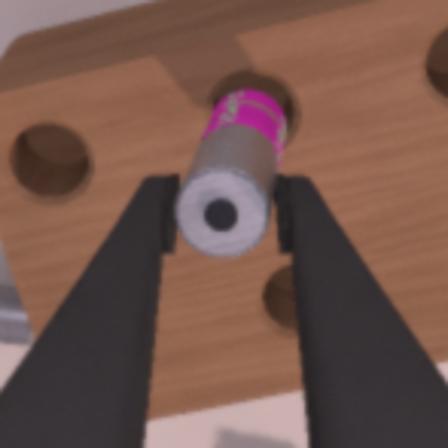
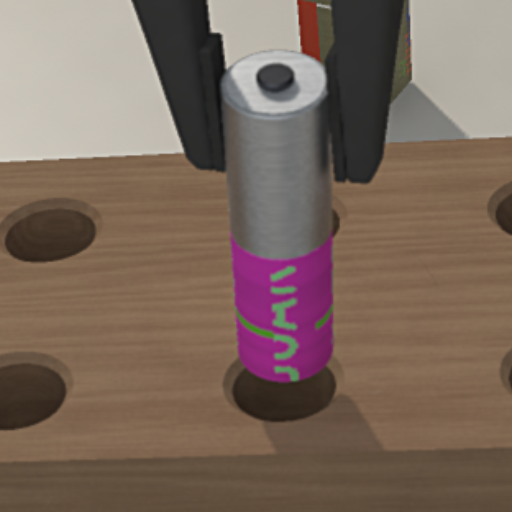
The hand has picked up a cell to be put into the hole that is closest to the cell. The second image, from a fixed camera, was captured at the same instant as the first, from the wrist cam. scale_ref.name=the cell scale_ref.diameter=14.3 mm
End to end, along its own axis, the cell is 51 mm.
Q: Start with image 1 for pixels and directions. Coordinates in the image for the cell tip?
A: [248, 126]
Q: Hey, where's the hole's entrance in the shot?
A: [252, 115]
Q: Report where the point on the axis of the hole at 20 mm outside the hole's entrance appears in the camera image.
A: [253, 153]
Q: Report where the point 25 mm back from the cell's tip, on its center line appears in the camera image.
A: [236, 165]
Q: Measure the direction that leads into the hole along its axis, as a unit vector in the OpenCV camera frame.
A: [0.05, -0.40, 0.91]
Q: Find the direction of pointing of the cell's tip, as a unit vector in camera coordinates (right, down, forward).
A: [0.13, -0.31, 0.94]
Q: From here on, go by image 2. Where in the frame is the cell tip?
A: [285, 348]
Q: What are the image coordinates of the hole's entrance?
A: [283, 380]
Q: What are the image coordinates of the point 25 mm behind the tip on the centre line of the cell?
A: [280, 224]
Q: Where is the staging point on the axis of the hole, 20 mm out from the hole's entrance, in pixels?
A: [273, 276]
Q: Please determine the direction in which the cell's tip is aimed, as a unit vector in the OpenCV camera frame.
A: [0.06, 0.67, 0.74]
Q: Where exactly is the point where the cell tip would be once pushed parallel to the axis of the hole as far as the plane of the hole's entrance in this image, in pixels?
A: [288, 381]
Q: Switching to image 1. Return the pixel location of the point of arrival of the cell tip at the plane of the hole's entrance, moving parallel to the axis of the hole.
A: [248, 114]
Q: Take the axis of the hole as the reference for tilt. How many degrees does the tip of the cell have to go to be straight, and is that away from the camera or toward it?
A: 5°, toward the camera
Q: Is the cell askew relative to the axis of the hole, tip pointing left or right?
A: Right
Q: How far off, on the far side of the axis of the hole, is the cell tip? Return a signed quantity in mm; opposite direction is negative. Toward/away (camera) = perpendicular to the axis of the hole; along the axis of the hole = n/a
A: 0
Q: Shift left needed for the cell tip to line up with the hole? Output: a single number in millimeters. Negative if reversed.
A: -1
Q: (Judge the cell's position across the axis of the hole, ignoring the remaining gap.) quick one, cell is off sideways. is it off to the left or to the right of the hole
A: to the left
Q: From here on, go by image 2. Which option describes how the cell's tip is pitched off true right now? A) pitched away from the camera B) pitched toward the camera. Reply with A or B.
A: A
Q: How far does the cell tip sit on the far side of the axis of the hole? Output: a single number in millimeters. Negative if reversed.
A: 0
